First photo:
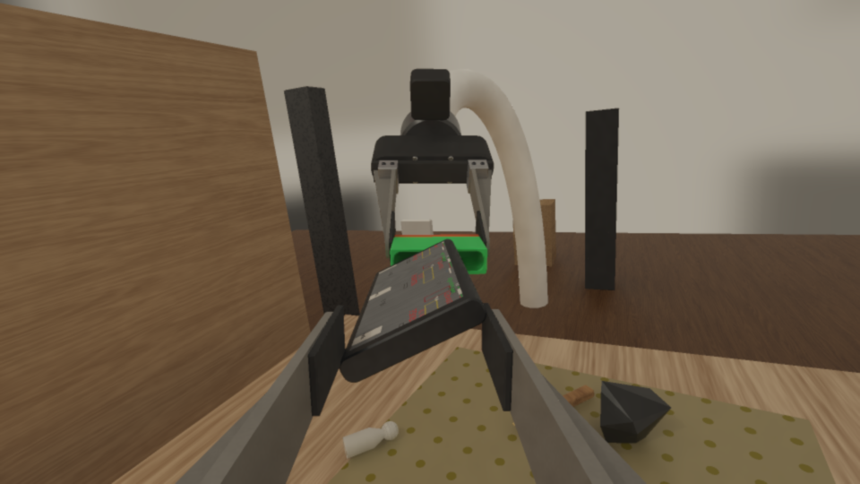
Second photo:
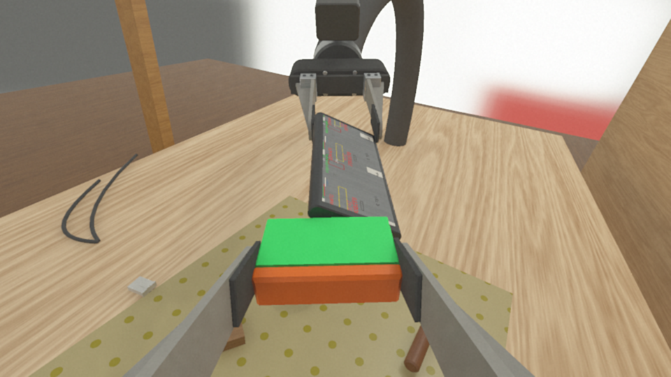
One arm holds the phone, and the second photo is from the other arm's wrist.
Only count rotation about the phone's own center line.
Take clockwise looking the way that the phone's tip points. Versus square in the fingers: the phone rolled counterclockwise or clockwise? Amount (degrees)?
Counterclockwise, 26°
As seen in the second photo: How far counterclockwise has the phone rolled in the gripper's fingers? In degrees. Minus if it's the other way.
-26
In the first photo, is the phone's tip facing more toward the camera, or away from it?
Away
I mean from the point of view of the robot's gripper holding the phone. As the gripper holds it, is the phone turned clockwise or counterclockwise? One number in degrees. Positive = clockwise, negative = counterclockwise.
-26
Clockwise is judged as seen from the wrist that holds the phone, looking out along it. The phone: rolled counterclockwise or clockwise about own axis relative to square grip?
Counterclockwise
